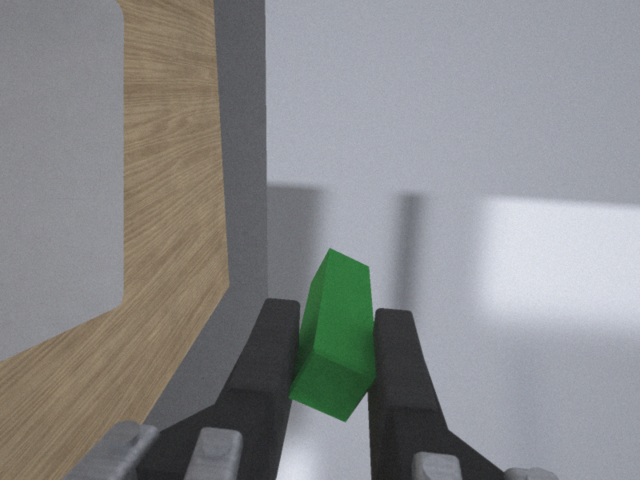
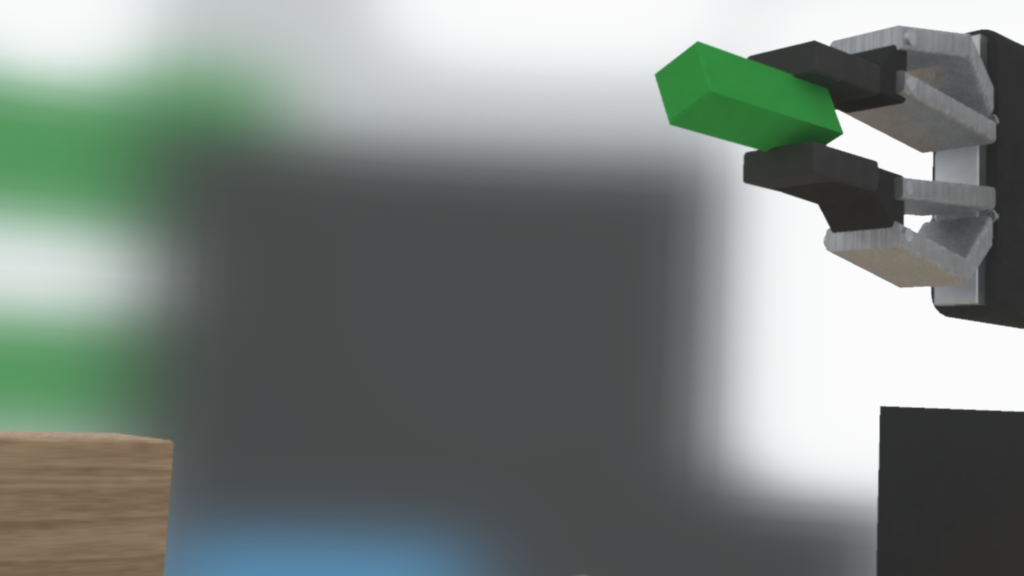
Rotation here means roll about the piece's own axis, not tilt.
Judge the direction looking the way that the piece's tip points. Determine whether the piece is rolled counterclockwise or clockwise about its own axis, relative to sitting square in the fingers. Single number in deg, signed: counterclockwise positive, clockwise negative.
-22.7
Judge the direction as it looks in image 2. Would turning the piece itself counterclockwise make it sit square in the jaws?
No
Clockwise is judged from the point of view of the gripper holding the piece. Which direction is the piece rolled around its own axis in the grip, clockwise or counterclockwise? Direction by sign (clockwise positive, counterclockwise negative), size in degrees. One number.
22.7
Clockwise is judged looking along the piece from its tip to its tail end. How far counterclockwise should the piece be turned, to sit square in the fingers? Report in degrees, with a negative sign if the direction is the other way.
-22.7
